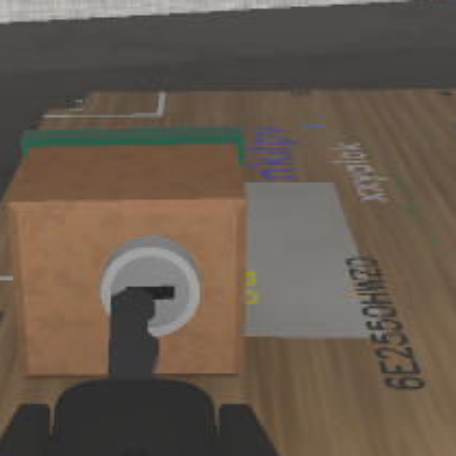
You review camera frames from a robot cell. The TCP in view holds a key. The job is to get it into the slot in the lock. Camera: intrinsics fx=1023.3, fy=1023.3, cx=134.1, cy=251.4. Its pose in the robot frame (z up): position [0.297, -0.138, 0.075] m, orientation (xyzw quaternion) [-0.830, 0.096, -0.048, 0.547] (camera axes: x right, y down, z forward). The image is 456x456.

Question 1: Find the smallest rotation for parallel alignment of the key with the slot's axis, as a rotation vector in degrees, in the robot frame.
[-4, 1, -2]
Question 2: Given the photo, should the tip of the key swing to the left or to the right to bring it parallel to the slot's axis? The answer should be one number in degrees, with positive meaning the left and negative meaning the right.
-2
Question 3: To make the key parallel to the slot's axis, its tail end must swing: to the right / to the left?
left
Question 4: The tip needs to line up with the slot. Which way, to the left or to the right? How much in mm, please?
2.9 mm right
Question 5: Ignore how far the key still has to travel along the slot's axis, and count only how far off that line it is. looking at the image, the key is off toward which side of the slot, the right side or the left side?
the left side
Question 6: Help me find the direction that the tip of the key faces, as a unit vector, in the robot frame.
[0.21, 0.97, 0.08]
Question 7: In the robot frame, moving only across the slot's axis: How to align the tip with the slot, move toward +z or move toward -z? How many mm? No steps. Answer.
0.1 mm -z
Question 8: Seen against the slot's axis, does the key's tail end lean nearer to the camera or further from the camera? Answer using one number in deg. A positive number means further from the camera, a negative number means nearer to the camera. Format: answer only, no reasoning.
+4
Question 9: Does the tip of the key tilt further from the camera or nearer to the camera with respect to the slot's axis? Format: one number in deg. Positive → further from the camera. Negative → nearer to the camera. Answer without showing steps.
-4
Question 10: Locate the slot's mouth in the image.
(150, 292)
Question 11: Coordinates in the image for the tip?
(134, 293)
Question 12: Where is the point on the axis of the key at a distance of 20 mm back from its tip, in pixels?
(134, 353)
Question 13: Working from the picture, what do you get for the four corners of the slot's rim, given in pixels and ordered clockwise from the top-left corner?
(125, 286), (174, 285), (174, 298), (126, 299)
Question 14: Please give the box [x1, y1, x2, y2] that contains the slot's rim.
[125, 285, 174, 299]
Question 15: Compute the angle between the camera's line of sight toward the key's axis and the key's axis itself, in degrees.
30
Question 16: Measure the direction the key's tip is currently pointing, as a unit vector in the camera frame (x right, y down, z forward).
[0.00, -0.47, 0.88]
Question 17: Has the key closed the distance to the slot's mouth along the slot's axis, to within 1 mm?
yes
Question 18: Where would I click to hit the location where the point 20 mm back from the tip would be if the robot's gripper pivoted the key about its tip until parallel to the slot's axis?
(131, 345)
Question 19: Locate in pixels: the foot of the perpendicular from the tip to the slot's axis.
(150, 293)
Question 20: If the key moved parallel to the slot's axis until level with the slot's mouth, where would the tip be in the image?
(134, 292)
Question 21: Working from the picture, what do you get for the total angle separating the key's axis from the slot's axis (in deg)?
5
